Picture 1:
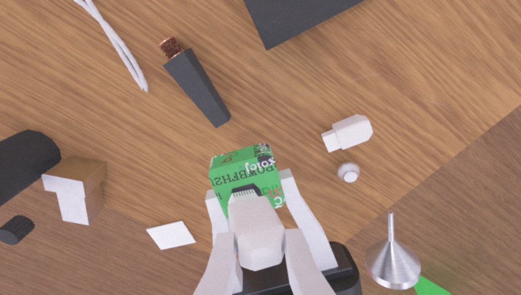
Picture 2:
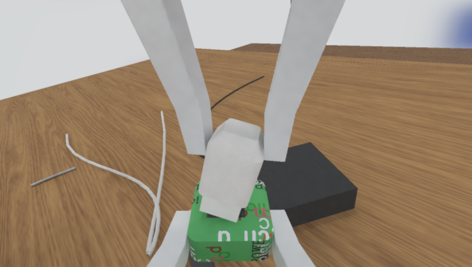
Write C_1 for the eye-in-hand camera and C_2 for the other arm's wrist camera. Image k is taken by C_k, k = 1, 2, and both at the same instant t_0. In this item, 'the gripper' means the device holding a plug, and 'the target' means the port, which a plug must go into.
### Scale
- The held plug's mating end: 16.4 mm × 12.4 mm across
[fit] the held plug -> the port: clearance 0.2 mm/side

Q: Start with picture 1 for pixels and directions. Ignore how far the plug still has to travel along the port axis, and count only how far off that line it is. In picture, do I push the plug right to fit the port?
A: Yes

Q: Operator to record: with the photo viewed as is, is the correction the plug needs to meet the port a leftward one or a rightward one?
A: Rightward

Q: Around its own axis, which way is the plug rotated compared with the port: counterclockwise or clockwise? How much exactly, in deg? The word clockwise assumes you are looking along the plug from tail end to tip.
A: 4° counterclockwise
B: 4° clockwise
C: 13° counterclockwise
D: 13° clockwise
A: D

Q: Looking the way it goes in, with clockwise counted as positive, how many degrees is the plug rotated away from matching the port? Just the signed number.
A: +13

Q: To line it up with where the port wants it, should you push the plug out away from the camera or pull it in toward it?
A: Pull in

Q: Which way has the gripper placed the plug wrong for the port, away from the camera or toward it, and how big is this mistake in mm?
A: Away from the camera, 2.2 mm.

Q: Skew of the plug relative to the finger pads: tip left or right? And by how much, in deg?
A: 15° left

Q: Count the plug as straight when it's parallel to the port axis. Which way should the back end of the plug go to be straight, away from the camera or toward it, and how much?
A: Away from the camera, 3 degrees.

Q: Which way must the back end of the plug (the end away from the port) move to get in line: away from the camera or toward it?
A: Away from the camera

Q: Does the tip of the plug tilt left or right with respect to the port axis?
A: left

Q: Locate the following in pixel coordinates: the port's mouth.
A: (245, 195)

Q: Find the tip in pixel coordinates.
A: (243, 200)

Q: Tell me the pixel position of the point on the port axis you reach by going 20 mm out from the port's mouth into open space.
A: (247, 221)

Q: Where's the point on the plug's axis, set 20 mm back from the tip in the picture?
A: (253, 224)

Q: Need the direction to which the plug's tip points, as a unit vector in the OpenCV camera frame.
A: [-0.29, -0.38, 0.88]

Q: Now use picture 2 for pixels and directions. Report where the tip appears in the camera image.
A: (221, 206)

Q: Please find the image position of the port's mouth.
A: (226, 206)

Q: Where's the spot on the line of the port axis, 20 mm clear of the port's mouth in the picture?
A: (225, 171)

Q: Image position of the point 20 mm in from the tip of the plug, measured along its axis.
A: (230, 171)

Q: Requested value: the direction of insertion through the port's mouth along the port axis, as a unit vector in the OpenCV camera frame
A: [-0.01, 0.86, 0.51]

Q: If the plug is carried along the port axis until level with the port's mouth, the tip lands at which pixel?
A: (221, 209)

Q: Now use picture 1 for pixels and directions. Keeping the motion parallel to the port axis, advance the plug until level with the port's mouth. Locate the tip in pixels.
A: (243, 198)
